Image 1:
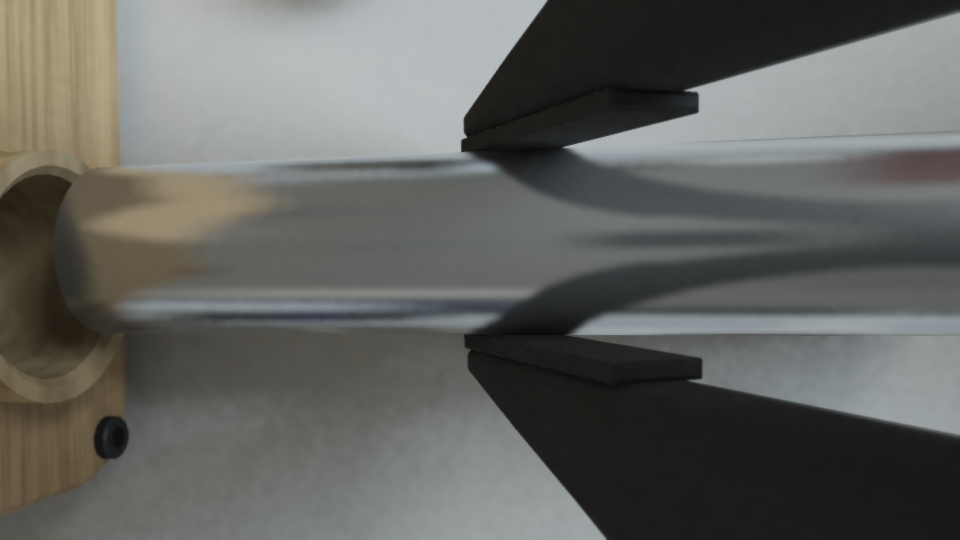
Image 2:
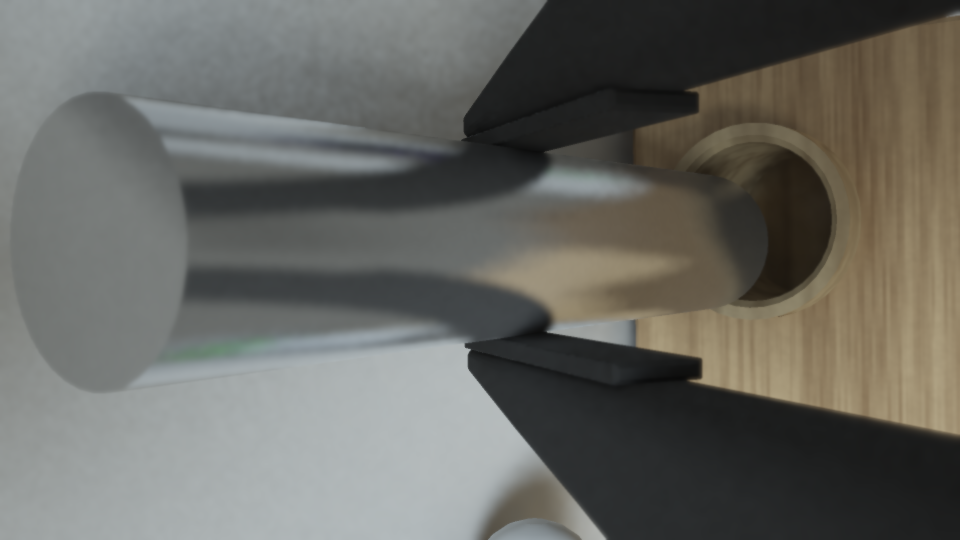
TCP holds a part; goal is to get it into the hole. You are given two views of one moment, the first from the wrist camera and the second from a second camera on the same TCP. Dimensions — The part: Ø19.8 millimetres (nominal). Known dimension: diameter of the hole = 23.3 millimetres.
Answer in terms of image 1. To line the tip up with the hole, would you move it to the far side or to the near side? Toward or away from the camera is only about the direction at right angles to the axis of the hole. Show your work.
Image 1: tip at (108, 250), hole at (58, 276)
Image 2: tip at (702, 242), hole at (748, 221)
Let g be the gap along the axis, d the offset away from image 1's camera, and s the offset downward in image 1
s ≈ -2.9 mm
In image 1 it looks 5.5 mm out along the axis: 0.8 g + 0.6 d + 0.01 s = 5.5
In image 2 it looks 6.4 mm out along the axis: 0.35 g + 0.93 d + 0.07 s = 6.4
Solving: g = 2.2 mm, d = 6.3 mm
=> Near side
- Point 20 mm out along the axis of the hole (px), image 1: (218, 274)
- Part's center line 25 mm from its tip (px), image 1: (302, 246)
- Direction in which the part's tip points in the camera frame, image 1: [-0.97, 0.01, 0.24]
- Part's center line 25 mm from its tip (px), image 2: (623, 242)
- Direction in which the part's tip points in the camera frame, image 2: [0.58, -0.02, 0.81]
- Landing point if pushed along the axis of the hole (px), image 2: (708, 242)
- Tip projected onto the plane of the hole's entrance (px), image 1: (92, 250)
